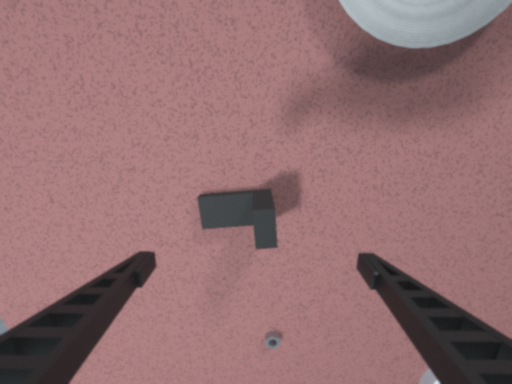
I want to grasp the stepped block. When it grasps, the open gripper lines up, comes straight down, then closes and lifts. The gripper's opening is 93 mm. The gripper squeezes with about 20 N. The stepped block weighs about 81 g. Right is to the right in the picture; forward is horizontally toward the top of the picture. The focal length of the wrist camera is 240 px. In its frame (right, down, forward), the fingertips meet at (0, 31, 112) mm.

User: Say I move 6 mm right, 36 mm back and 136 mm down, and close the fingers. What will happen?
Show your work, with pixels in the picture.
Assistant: Open fingertips: (218, 218) and (307, 219)
Their height above the table: 36 mm
Way in: clear.
The fingers overlap it by 32 mm from their tips.
Width at the pads: 21 mm
Once gripped, the pads press on it about 5° from head-on.
Weight: about 81 g
Center of mass: (249, 213), 16 mm horizontally from the middle of where it's gripped
The pads can hold that.
Answer: It's held firmly, and lifts cleanly.

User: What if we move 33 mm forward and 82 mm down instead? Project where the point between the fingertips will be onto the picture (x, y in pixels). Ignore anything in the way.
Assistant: (256, 161)

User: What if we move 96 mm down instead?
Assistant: (256, 197)

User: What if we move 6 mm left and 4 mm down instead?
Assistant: (244, 255)

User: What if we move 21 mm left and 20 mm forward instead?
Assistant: (208, 218)

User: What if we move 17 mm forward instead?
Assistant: (256, 224)

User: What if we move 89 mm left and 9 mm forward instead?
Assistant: (60, 241)

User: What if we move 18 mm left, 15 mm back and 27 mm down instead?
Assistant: (226, 256)

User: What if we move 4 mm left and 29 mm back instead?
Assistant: (247, 311)
